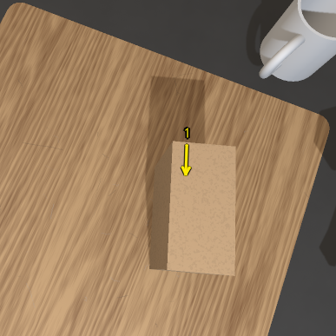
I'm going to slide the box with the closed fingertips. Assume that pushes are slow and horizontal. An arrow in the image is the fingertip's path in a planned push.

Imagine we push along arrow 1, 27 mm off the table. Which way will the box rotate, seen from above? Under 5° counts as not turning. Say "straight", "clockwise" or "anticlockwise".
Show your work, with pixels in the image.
The push goes from [186, 145] to [185, 174].
In the image, it goes mostly down.
The center of mass is at [188, 213]. Projected to the push's height, it's at [184, 215].
The push's line passes through the center of mass.
Pushing down, through the center of mass, slides it with almost no turn.
Answer: straight
